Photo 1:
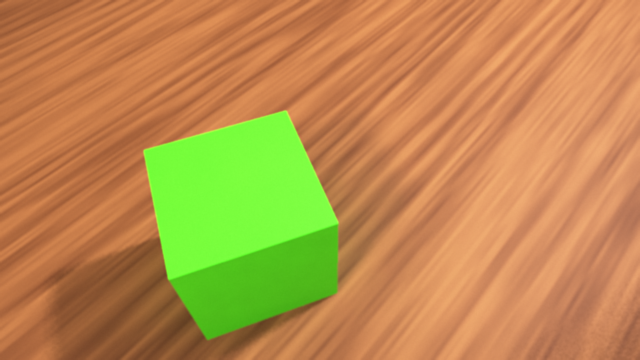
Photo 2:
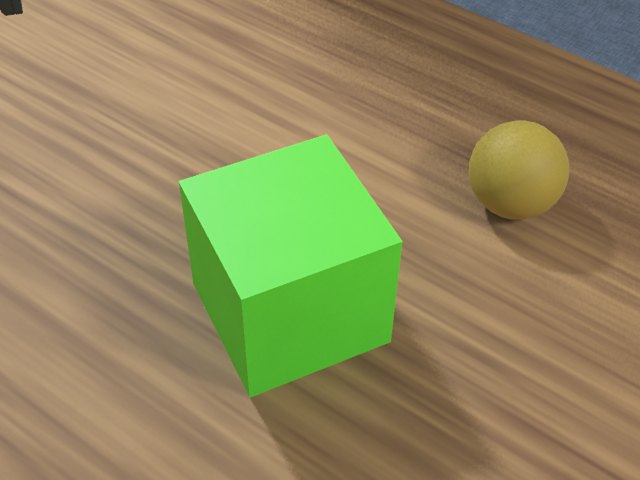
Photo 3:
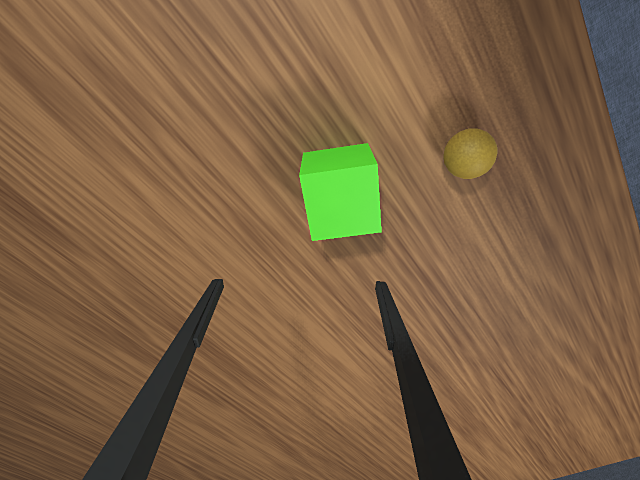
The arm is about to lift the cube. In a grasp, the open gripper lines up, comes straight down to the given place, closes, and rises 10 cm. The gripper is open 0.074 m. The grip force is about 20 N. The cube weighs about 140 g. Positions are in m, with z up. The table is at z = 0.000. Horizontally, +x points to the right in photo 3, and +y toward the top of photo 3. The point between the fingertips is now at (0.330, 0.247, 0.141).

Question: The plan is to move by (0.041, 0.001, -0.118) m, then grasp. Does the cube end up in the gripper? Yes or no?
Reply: No

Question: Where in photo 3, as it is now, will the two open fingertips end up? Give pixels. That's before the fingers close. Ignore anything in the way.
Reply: (313, 187) and (405, 188)
